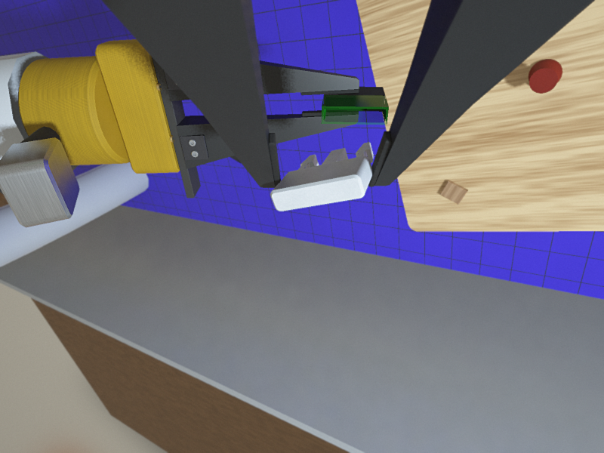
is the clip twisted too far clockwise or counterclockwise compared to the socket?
counterclockwise
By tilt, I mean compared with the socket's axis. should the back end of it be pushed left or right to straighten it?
right
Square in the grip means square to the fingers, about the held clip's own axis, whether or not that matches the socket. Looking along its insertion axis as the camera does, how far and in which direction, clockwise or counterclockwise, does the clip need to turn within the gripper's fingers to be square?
It needs to turn 18° clockwise in the fingers.
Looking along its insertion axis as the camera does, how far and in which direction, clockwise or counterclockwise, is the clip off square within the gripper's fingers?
It's 18° counterclockwise off square in the fingers.
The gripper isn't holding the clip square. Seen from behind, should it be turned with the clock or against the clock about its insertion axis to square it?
It should be turned with the clock.
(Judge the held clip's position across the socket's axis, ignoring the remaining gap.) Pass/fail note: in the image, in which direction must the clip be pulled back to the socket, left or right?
Right
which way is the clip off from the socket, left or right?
left
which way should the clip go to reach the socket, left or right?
right
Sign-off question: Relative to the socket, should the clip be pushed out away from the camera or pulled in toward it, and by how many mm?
In toward the camera, 3.9 mm
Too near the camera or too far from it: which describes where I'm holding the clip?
Too far from it.
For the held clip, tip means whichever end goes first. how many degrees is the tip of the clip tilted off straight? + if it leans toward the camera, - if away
-3°
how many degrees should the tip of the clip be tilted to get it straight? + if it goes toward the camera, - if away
+3°
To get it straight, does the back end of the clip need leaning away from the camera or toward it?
Away from the camera
